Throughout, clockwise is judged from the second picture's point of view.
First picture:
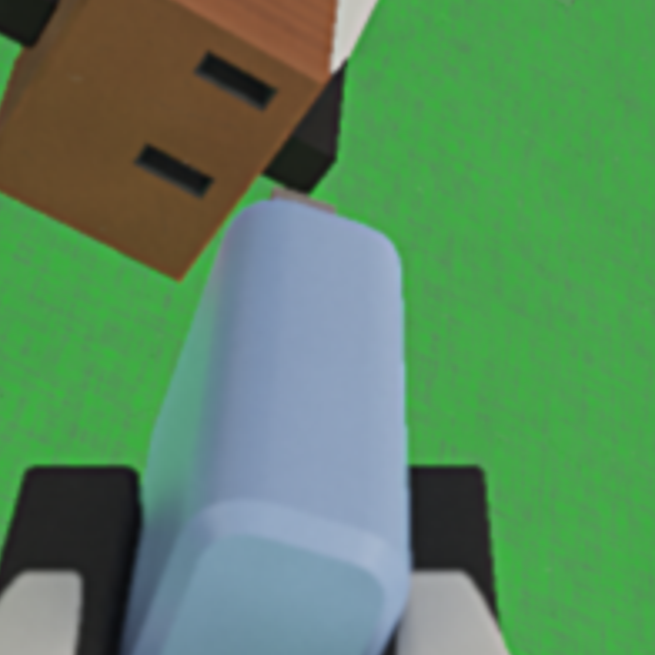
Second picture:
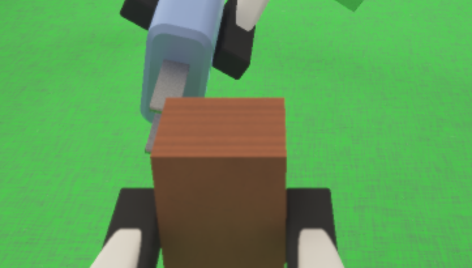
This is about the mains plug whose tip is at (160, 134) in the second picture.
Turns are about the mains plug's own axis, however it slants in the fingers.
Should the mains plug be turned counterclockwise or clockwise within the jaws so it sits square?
clockwise
